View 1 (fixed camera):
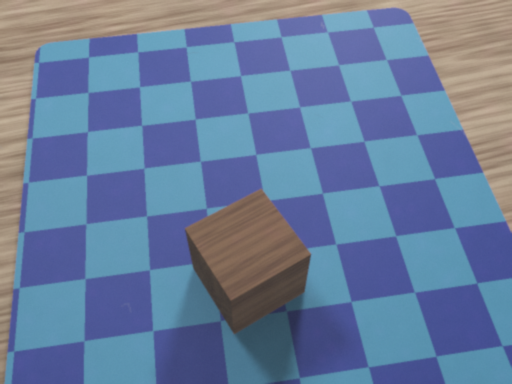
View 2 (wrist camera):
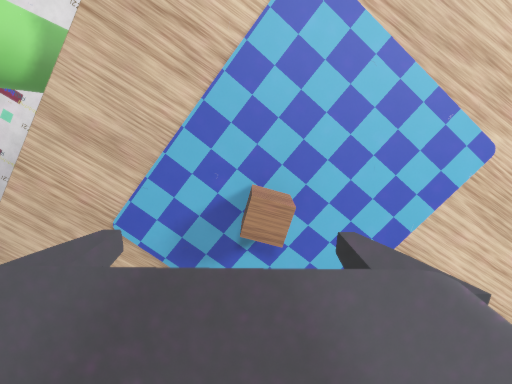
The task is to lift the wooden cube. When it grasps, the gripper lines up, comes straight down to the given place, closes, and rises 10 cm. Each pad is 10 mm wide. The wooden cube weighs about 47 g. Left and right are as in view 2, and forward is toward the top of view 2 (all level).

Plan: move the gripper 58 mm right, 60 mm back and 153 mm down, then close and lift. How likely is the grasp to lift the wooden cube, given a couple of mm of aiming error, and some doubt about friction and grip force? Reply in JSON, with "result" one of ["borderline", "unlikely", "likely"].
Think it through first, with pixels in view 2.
Open fingertips: [256, 225] and [342, 226]
Their height above the table: 14 mm
Way in: a finger hits the wooden cube at [251, 233].
Answer: {"result": "unlikely"}

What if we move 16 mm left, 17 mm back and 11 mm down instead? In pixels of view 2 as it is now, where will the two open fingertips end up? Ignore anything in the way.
[106, 261] and [294, 262]

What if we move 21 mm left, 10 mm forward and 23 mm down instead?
[99, 202] and [282, 204]

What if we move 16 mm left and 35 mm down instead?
[125, 211] and [289, 213]

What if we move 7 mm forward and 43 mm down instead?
[156, 195] and [314, 197]
